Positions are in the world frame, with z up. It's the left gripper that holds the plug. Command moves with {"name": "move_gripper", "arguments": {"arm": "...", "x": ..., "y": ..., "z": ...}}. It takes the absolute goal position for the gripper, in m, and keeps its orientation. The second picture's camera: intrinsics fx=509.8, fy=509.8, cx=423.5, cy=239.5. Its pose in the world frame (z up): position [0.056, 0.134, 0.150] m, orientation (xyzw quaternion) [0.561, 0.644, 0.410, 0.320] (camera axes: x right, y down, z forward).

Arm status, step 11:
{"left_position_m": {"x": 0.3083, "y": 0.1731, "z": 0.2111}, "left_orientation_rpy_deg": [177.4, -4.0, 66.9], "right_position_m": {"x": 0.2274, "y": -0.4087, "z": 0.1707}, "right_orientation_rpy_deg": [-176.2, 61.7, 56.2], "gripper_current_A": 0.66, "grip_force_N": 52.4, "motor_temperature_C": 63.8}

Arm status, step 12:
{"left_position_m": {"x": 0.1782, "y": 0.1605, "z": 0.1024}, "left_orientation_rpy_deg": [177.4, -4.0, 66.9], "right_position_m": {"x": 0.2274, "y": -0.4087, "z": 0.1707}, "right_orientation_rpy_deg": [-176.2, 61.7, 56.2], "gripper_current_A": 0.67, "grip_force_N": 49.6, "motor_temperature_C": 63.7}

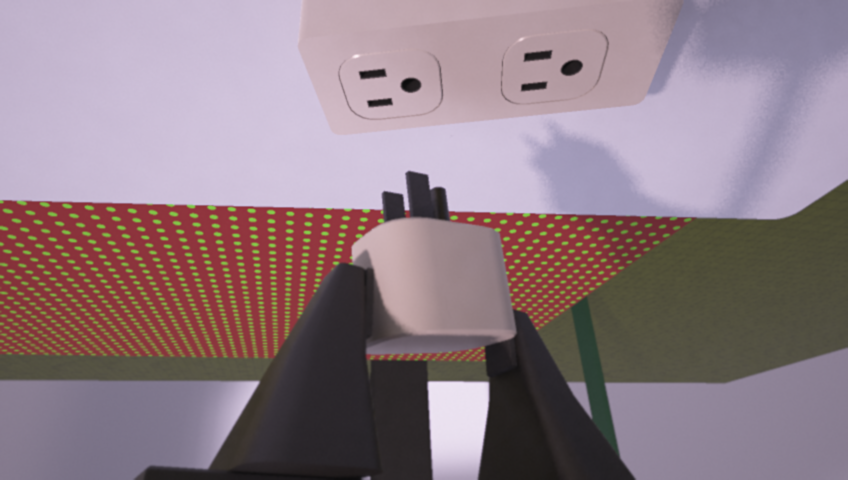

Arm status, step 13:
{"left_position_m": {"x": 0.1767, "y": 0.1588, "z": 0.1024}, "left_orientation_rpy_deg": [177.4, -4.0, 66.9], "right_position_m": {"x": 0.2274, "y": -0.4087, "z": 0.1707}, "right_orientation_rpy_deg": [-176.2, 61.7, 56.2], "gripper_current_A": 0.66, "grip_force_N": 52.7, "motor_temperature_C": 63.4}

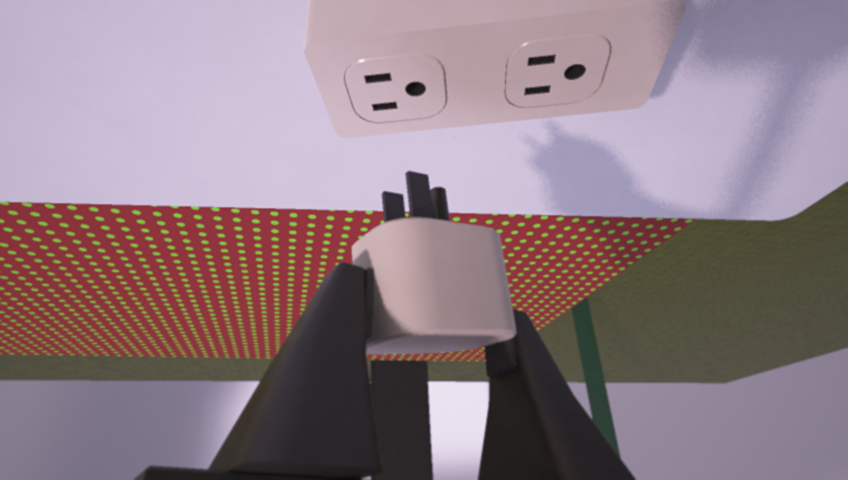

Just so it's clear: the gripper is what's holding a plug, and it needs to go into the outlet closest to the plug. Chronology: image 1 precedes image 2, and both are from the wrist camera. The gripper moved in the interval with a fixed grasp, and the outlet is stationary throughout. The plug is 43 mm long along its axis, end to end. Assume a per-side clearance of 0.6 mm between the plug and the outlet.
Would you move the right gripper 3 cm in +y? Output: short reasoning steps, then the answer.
Now at {"x": 0.2274, "y": -0.4087, "z": 0.1707}
Move by {"x": 0.0000, "y": 0.0300, "z": 0.0000}
x: 0.2274 + 0.0000 = 0.2274
y: -0.4087 + 0.0300 = -0.3787
z: 0.1707 + 0.0000 = 0.1707
Final answer: {"name": "move_gripper", "arguments": {"arm": "right", "x": 0.2274, "y": -0.3787, "z": 0.1707}}
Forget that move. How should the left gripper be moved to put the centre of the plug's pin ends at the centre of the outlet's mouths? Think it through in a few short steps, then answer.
Now at {"x": 0.1767, "y": 0.1588, "z": 0.1024}
Move by {"x": 0.0061, "y": -0.0046, "z": -0.0399}
x: 0.1767 + 0.0061 = 0.1828
y: 0.1588 - 0.0046 = 0.1542
z: 0.1024 - 0.0399 = 0.0625
Final answer: {"name": "move_gripper", "arguments": {"arm": "left", "x": 0.1828, "y": 0.1542, "z": 0.0625}}
